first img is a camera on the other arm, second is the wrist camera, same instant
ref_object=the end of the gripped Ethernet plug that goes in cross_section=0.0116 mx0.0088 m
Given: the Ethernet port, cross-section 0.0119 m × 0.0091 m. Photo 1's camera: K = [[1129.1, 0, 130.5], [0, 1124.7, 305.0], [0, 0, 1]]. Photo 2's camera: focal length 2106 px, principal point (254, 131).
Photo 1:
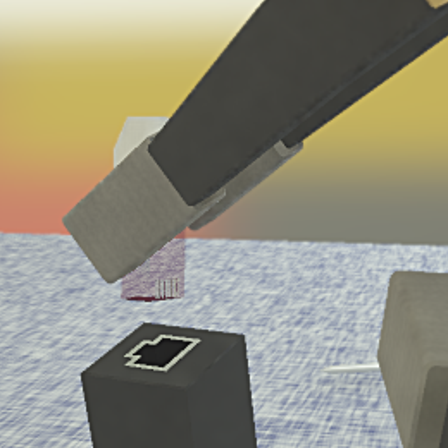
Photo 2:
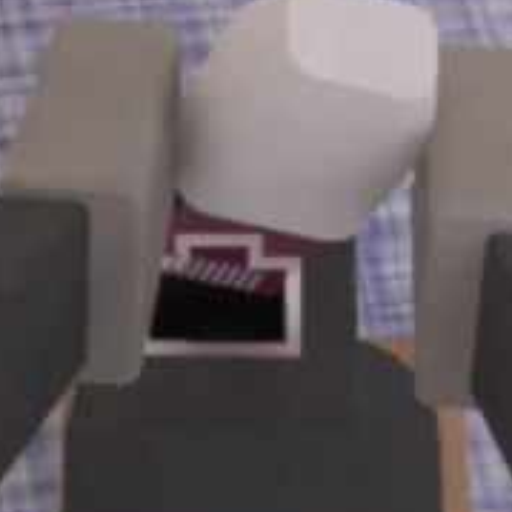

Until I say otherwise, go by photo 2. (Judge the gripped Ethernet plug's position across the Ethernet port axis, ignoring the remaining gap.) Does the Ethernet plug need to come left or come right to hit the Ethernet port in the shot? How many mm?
Right, 1 mm
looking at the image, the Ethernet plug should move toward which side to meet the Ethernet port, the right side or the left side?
the right side
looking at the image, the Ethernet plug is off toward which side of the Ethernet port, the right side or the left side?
the left side
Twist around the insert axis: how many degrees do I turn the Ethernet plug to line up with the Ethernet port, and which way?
4°, counterclockwise
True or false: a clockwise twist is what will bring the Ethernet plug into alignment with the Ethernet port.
False
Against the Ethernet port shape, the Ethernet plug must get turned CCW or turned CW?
CCW
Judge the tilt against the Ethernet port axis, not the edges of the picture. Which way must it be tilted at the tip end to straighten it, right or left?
right
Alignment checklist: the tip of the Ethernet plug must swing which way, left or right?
right
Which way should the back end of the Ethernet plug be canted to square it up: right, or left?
It should be canted left.
